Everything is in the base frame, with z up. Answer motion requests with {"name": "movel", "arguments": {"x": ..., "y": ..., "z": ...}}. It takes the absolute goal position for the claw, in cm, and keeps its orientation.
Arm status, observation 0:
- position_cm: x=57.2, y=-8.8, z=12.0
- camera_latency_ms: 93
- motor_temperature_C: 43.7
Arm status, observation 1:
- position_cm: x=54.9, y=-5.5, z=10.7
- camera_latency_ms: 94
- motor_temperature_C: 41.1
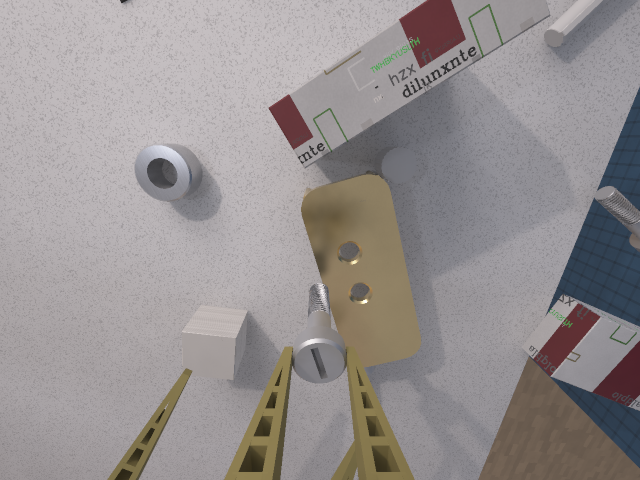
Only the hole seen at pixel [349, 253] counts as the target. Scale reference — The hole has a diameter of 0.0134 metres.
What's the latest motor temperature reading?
41.1 C
